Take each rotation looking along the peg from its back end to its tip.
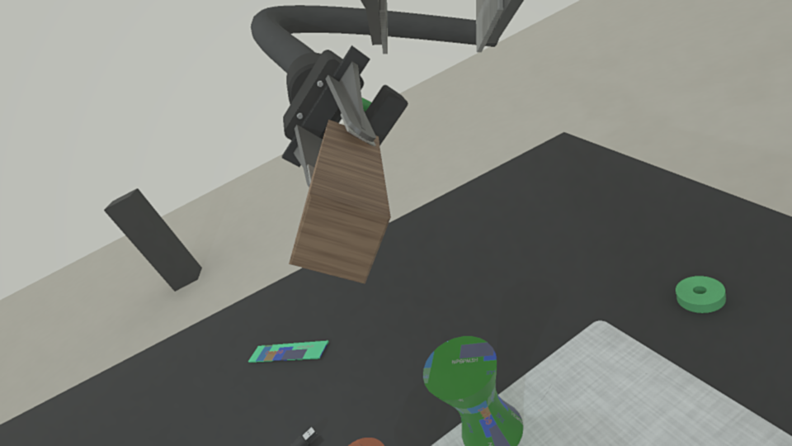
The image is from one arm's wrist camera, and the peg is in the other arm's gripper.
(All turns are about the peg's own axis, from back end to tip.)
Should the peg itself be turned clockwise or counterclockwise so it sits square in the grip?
counterclockwise
